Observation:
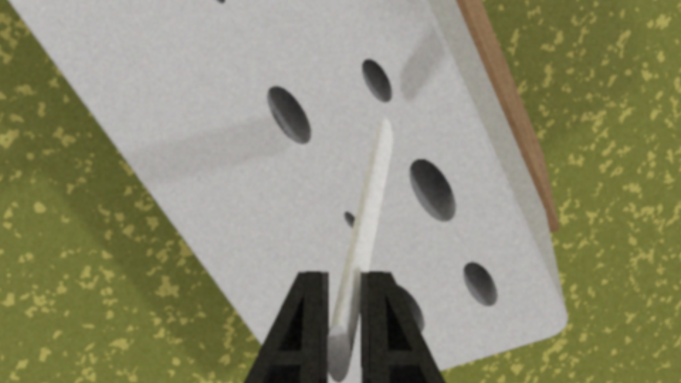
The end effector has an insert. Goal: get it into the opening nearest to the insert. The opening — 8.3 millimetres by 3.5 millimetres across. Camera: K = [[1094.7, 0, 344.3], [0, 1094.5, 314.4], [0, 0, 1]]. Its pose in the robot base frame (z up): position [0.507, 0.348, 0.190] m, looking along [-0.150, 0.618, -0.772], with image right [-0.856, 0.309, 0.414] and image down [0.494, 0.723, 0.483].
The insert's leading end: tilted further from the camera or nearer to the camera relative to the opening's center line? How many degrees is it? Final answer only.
further, 11°
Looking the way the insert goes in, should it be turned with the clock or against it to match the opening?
Against it
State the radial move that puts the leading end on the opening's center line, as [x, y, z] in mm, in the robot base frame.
[0.0, -2.4, 0.2]
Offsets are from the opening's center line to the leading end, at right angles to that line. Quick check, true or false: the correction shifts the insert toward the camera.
True
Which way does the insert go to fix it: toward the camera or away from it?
Toward the camera, 2.3 mm.
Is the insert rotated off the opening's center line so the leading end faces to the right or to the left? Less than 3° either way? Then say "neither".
right
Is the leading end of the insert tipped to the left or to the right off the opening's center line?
right
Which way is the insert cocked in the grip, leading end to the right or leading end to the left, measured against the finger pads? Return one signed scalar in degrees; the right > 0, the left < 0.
7
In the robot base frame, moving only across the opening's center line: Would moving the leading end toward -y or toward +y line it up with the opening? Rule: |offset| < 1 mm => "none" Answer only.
-y
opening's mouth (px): (377, 81)
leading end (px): (383, 141)
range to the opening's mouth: 16.9 cm
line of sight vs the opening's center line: 32°
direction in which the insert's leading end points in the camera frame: [0.12, -0.55, 0.83]
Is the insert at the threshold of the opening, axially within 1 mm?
no
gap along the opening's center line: 12.4 mm
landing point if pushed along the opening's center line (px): (381, 94)
